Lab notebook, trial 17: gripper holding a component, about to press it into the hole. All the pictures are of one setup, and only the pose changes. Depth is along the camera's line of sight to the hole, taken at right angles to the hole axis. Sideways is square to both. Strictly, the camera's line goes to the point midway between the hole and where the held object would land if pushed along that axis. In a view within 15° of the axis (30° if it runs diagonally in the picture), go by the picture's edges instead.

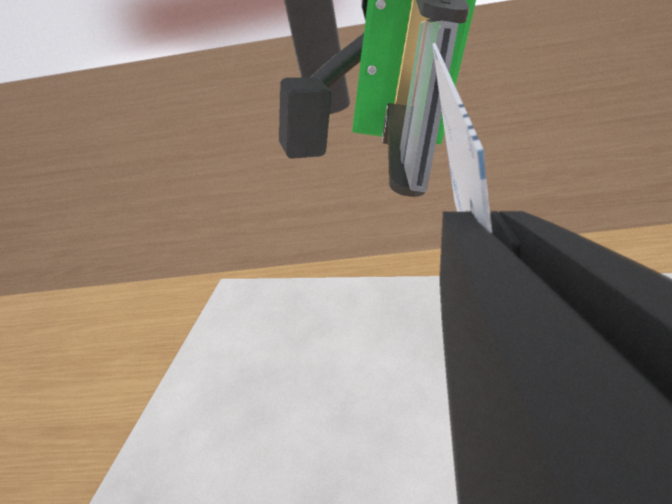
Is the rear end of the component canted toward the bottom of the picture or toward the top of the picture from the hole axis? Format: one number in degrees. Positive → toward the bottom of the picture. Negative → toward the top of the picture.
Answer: 9

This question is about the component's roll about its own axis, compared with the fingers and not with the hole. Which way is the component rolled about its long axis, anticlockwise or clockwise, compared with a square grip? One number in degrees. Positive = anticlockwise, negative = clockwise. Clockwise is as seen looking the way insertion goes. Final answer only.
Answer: 12

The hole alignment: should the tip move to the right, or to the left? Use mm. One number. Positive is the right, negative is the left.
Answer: -2.5

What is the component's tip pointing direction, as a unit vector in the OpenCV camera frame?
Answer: [0.04, -0.51, 0.86]

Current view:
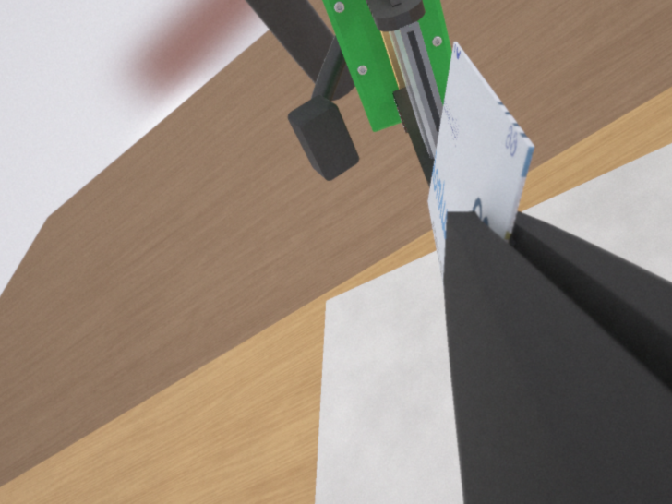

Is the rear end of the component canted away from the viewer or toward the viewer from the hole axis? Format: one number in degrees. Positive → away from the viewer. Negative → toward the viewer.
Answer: 1

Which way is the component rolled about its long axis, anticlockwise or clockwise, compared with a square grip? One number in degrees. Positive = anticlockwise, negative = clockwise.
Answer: -5

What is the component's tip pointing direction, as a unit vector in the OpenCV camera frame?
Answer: [0.03, -0.51, 0.86]

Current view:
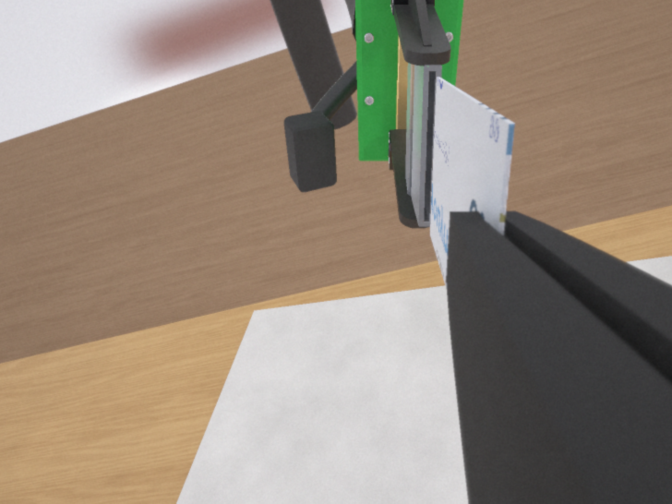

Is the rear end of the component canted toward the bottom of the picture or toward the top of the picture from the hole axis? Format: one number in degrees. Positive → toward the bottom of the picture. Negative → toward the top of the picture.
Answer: 0

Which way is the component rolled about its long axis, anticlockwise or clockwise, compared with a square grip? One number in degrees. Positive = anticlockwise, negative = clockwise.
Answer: 0

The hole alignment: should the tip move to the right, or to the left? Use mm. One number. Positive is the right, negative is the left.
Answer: 0.0

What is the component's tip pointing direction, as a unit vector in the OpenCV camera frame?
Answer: [0.01, -0.37, 0.93]

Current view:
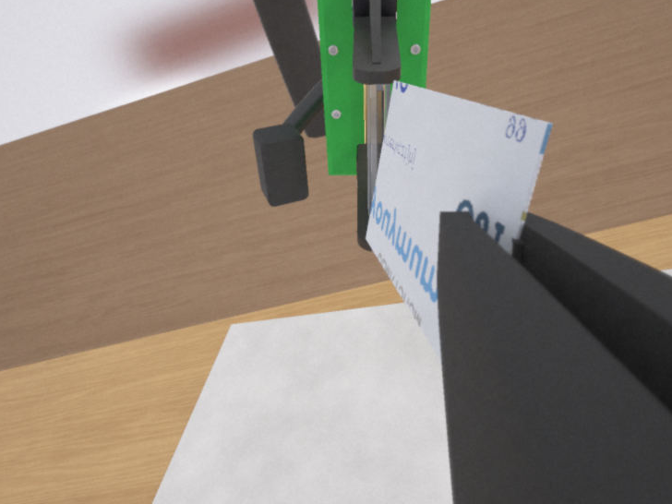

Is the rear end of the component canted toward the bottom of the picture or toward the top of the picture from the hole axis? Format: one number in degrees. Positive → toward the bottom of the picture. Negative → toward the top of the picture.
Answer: 0

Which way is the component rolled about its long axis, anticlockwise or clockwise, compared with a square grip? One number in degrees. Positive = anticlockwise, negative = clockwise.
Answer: -10

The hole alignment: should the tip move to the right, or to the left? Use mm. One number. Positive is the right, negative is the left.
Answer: 0.3

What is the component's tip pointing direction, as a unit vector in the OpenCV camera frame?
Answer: [-0.23, -0.35, 0.91]

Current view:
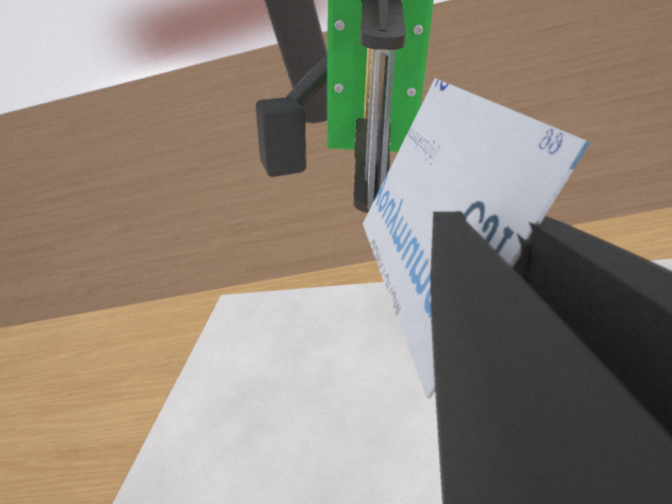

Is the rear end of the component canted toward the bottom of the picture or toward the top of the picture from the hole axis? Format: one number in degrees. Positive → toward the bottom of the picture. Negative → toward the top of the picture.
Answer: 2

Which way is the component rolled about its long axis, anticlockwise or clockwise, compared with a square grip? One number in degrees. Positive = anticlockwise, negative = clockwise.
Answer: -26

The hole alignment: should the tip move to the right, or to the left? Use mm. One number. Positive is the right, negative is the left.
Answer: -5.6

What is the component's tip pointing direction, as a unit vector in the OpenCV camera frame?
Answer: [-0.15, -0.39, 0.91]

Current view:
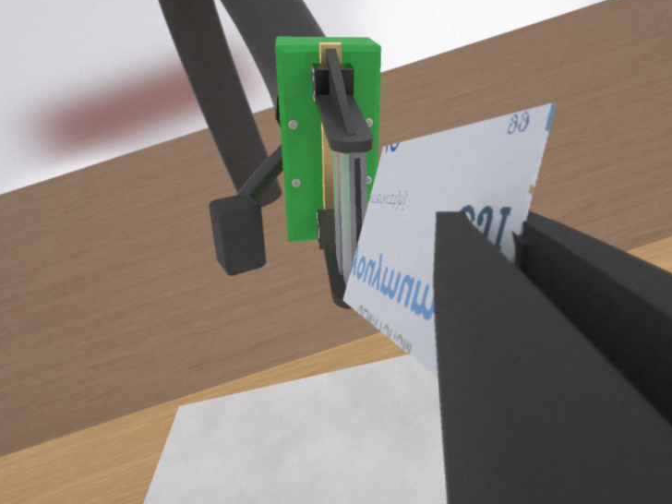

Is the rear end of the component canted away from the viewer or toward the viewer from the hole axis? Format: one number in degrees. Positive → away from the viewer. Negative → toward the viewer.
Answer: -3

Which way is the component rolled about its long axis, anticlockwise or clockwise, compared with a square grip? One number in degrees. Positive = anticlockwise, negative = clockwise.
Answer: -16

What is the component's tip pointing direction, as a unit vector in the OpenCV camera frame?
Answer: [-0.30, -0.07, 0.95]

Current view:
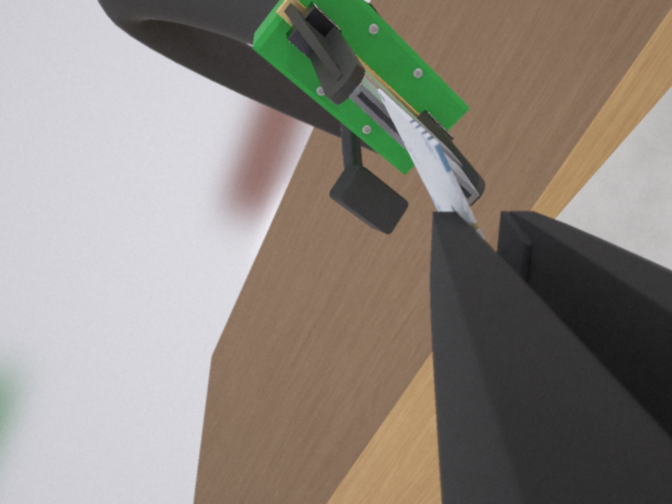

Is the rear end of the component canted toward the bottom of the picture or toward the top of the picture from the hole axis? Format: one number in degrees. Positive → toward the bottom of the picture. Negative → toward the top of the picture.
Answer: 0

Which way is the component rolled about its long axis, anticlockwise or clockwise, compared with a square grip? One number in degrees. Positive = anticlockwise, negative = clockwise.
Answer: 27

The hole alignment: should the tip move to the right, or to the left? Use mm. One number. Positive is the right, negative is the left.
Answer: 1.5

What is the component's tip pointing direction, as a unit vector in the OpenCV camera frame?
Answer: [-0.08, -0.36, 0.93]
